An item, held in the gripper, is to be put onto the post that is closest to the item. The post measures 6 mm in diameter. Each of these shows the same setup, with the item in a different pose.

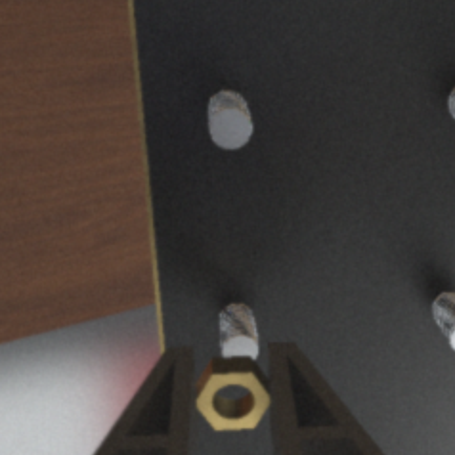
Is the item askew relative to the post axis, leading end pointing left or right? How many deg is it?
2° right

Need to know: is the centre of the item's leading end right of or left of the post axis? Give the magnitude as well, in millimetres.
1.6 mm left
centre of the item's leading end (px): [232, 382]
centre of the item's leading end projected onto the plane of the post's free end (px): [230, 352]

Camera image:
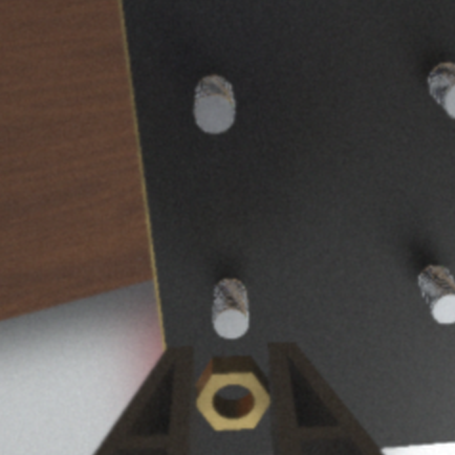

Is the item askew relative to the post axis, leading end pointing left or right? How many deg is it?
0°

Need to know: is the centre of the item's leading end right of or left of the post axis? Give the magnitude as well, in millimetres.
0.1 mm left
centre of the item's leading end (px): [232, 382]
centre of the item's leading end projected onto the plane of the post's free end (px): [230, 324]

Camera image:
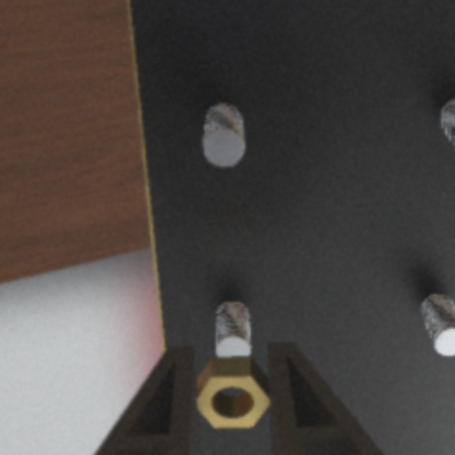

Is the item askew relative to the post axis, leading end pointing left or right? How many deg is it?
1° right

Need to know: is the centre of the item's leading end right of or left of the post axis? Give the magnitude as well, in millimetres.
0.1 mm left
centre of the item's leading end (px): [232, 379]
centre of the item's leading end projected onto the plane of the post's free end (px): [232, 325]

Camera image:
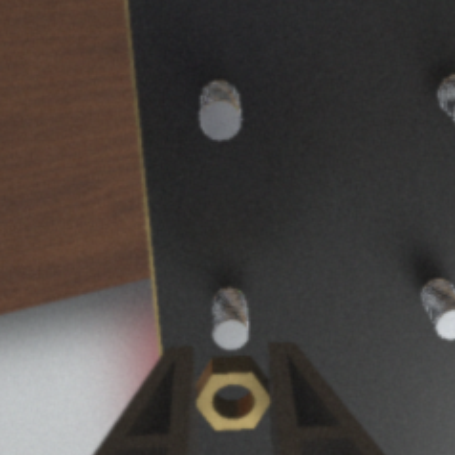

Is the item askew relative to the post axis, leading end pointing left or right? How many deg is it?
0°

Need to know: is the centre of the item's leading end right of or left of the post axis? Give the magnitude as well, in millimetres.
0.0 mm
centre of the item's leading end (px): [232, 382]
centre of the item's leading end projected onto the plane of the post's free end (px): [230, 334]

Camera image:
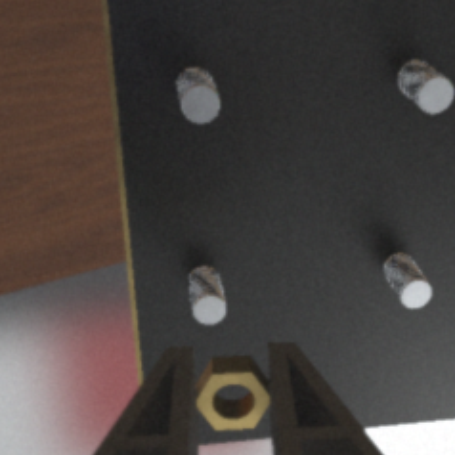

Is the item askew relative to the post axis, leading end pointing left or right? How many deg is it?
5° right

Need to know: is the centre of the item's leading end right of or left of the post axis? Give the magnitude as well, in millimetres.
1.3 mm right
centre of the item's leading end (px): [232, 382]
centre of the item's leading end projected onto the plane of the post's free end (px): [217, 310]

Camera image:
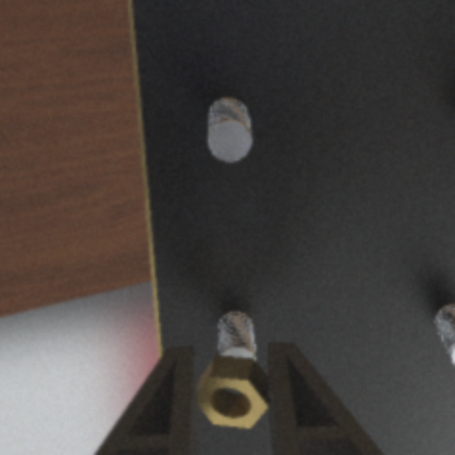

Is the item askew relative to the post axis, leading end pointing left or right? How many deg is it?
13° right

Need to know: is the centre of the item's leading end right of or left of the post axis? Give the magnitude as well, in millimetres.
0.1 mm left
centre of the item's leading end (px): [237, 378]
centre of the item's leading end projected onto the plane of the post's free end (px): [236, 356]

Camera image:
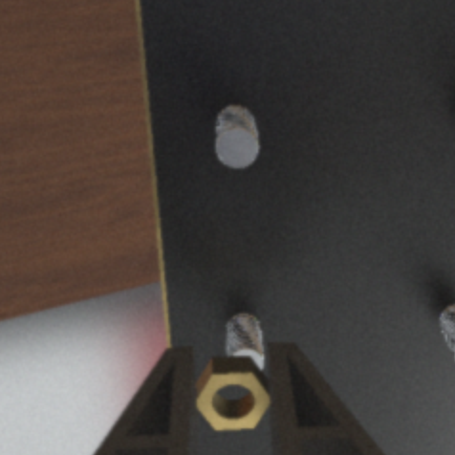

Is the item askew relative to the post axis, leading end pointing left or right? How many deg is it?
0°

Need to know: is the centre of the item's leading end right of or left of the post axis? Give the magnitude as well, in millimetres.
2.2 mm left
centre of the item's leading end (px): [232, 382]
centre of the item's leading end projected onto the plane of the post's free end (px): [231, 351]
